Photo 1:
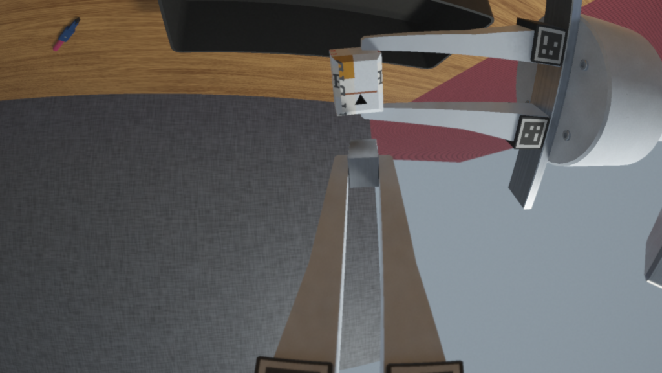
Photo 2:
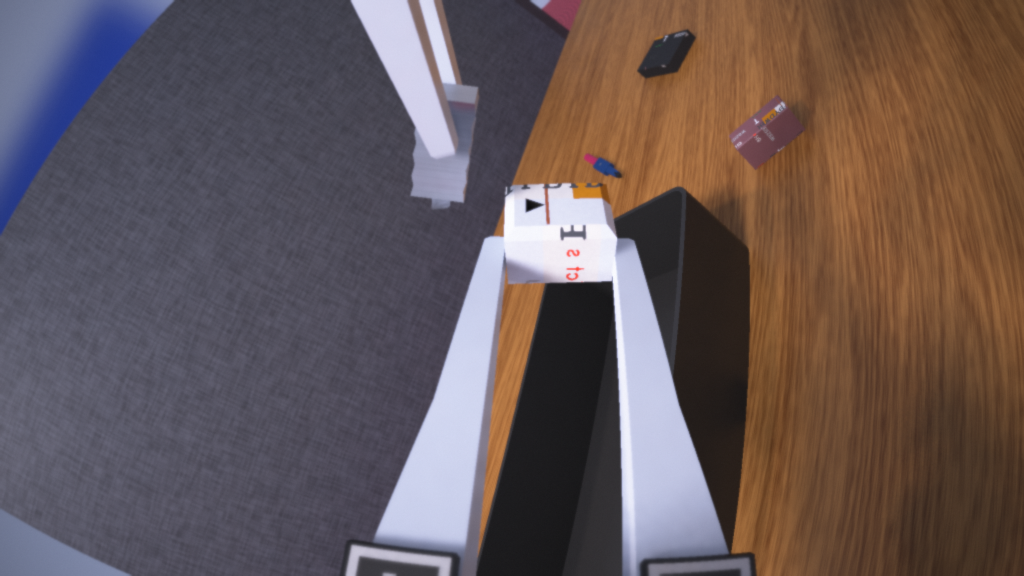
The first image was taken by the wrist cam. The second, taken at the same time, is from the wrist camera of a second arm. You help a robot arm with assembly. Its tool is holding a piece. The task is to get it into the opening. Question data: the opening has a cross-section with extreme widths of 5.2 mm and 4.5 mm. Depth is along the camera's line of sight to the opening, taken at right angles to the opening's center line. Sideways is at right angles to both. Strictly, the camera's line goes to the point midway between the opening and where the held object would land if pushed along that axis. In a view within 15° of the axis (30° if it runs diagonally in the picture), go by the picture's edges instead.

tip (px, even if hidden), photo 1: [363, 149]
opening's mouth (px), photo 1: [360, 100]
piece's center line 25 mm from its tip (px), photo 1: [363, 169]
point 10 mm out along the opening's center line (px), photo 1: [364, 110]
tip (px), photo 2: [438, 207]
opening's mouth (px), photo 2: [532, 205]
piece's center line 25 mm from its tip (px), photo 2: [448, 104]
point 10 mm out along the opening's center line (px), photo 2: [530, 169]
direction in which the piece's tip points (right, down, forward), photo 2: [-0.16, 0.74, 0.65]
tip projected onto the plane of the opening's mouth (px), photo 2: [438, 209]
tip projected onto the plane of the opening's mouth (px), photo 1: [363, 148]
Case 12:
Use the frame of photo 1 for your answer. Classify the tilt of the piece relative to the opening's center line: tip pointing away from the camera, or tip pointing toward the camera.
away
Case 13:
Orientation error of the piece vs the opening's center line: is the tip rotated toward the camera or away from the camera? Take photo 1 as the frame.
away
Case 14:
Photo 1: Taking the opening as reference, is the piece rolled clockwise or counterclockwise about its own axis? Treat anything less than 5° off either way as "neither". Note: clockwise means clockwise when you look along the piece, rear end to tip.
neither
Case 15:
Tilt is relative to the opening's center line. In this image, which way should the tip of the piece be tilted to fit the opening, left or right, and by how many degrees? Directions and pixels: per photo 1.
Left, 4.3 degrees
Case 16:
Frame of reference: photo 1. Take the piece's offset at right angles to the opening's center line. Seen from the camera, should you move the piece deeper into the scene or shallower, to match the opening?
Shallower
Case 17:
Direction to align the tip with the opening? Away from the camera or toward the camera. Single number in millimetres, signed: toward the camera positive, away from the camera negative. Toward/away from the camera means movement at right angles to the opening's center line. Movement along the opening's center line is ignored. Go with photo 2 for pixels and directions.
2.6
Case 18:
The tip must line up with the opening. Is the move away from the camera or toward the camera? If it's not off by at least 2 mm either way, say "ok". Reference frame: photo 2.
toward
